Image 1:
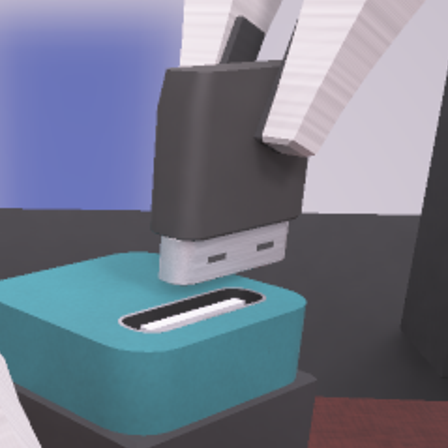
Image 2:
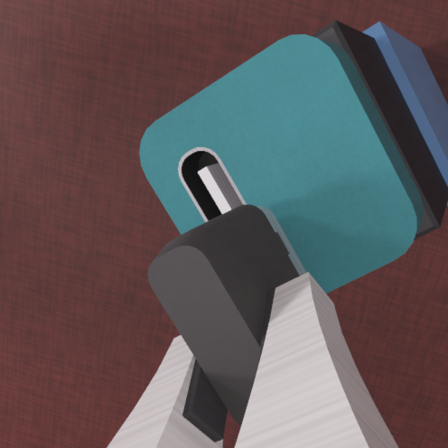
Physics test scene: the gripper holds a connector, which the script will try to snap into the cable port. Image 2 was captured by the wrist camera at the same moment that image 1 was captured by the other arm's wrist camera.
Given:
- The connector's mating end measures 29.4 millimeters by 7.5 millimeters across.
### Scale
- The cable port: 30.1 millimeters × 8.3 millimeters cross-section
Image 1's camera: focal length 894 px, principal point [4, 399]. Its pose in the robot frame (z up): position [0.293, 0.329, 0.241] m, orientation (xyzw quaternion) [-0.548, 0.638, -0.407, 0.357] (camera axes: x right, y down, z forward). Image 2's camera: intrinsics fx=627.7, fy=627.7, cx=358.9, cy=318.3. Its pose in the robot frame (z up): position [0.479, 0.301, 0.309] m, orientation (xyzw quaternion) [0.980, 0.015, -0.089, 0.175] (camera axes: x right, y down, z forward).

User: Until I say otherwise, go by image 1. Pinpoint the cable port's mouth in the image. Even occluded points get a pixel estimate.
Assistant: [194, 308]

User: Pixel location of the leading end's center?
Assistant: [223, 268]

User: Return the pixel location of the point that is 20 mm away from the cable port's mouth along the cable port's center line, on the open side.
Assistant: [204, 190]

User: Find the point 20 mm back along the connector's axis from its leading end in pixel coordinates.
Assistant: [233, 155]

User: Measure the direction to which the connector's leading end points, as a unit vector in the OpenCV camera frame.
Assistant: [0.01, 0.91, 0.41]

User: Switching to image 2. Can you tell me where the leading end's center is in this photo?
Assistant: [288, 276]

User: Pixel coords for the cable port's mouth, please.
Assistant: [231, 223]

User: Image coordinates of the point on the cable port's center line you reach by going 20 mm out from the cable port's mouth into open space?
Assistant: [188, 246]

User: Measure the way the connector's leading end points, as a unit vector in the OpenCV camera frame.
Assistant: [0.18, -0.34, 0.92]

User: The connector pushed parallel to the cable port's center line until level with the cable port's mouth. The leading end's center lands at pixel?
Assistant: [293, 271]

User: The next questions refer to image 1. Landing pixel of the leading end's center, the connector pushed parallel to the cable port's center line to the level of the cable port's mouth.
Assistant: [221, 284]

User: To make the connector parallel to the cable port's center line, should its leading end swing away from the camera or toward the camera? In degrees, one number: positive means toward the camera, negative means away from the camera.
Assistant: 0

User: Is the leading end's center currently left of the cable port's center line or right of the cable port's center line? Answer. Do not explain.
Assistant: Right

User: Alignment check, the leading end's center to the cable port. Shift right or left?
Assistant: Left

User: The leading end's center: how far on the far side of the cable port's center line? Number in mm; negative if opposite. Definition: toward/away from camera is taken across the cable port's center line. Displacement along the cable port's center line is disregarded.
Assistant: 15
